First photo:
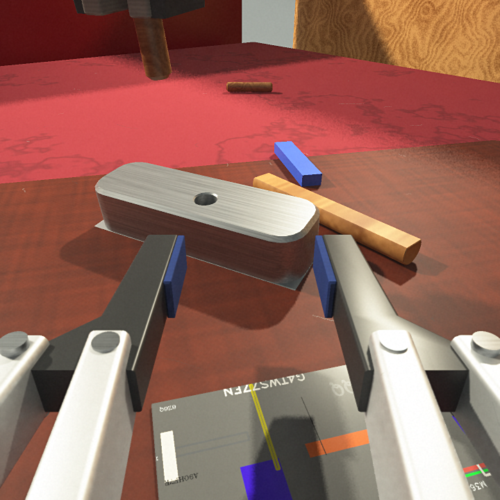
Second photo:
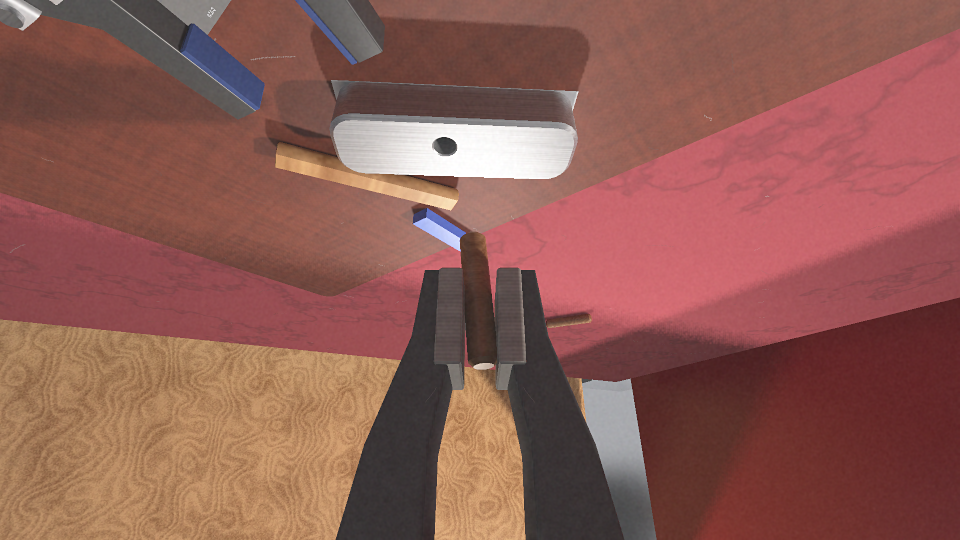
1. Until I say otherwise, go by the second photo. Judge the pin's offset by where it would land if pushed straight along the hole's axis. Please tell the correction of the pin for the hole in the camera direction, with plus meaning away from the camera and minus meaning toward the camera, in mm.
+3.3 mm

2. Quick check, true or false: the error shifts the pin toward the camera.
True

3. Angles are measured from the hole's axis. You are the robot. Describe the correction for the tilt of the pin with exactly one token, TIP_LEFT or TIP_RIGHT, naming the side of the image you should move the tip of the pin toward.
TIP_RIGHT

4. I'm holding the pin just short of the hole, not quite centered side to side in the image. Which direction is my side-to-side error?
Rightward.

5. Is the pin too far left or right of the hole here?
right

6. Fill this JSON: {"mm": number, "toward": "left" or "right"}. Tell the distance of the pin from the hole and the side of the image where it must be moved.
{"mm": 10.0, "toward": "left"}
